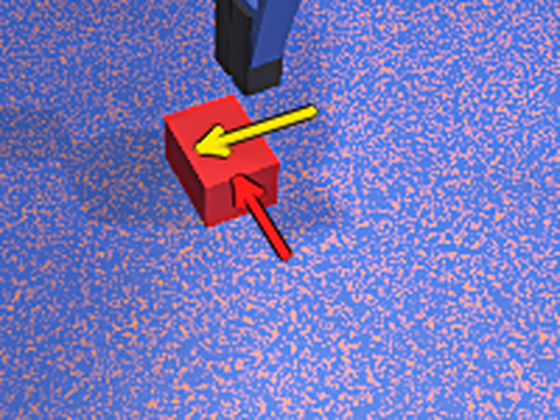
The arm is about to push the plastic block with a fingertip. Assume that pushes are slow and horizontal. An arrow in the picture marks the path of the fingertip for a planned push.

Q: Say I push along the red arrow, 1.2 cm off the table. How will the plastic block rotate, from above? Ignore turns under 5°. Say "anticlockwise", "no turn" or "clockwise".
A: no turn
